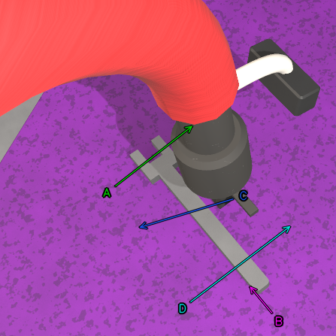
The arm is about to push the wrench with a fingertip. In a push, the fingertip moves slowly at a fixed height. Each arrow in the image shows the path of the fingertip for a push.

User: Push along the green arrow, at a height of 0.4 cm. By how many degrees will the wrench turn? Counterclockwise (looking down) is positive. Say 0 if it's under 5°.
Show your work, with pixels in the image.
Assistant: The push goes from (115, 186) to (191, 126).
In the image, it goes mostly right.
The center of mass is at (196, 207).
The push's line passes above the center of mass.
Pushing right, above the center of mass, turns it clockwise.
Answer: -35
